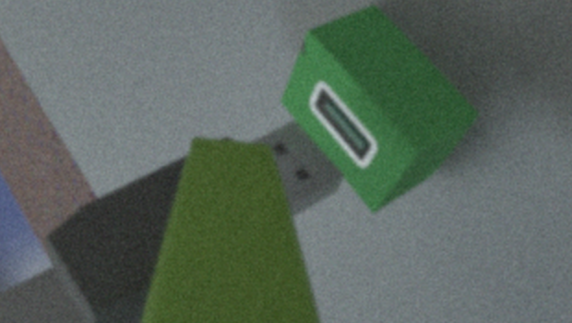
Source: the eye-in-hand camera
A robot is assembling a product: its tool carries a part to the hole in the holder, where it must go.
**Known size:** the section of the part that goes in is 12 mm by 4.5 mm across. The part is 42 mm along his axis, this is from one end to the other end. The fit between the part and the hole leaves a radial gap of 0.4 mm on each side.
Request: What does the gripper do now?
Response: Twist the part 4° clockwise, as seen from its rear end. Shift the part 2.4 mm toward the top of the picture and 1.1 mm to the far side. Then push it straight in.
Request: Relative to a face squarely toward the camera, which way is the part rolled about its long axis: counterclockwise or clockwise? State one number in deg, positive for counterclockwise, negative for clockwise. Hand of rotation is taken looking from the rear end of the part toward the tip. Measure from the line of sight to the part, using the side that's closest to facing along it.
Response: 24
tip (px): (316, 155)
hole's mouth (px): (342, 124)
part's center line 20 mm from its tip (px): (208, 213)
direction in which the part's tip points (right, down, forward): [0.81, -0.41, 0.41]
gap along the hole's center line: 7.8 mm
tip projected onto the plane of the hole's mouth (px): (353, 135)
